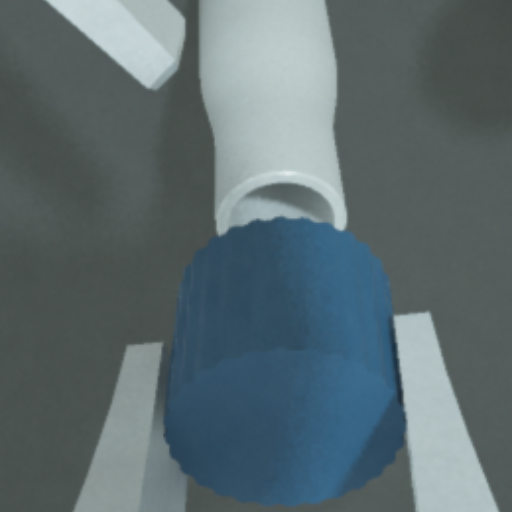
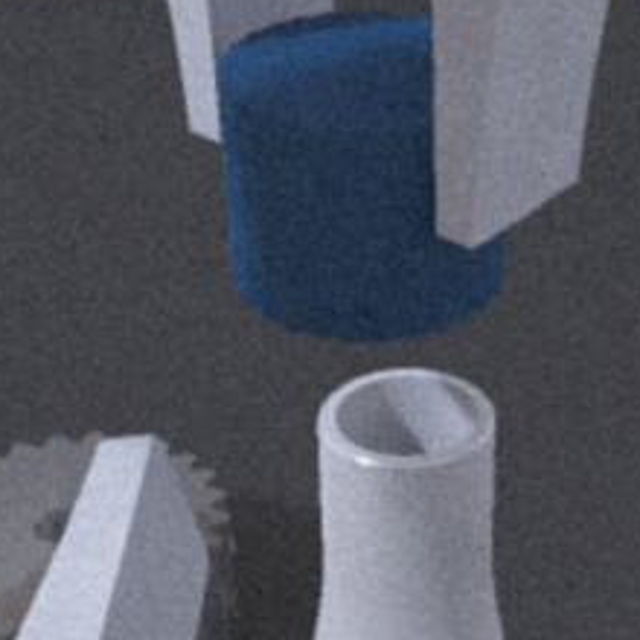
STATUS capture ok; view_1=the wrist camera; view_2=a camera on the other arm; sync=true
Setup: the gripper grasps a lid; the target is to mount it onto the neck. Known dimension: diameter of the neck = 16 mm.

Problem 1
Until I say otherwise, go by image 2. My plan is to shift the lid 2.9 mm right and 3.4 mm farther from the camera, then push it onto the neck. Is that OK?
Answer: No. Tilt the lid's tail end 4.1° farther from the camera, pivoting on its leading end. Then make that move, and push it straight on.
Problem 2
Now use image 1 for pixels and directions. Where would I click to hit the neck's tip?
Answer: (282, 224)
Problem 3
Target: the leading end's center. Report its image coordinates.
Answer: (285, 299)
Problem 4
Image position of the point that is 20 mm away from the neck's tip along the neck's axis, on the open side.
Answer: (292, 345)
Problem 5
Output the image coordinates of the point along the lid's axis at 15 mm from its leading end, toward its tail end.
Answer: (286, 406)
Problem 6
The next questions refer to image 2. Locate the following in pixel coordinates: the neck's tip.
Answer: (407, 414)
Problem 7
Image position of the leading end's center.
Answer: (371, 266)
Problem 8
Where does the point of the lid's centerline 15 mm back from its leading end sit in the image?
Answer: (368, 104)
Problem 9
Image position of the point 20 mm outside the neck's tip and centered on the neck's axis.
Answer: (405, 218)
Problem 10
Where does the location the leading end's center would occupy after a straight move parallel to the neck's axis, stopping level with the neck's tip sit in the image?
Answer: (374, 436)
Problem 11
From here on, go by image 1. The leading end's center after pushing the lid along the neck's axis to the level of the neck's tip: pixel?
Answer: (276, 196)
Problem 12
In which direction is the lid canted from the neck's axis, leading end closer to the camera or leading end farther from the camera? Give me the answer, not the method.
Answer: farther
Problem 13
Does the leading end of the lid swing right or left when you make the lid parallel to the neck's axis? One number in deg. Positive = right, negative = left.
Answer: -3.1
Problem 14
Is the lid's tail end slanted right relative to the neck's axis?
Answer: no
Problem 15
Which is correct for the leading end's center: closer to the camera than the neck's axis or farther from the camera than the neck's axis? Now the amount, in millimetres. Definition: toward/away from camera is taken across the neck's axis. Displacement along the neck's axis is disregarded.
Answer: closer, 4.4 mm
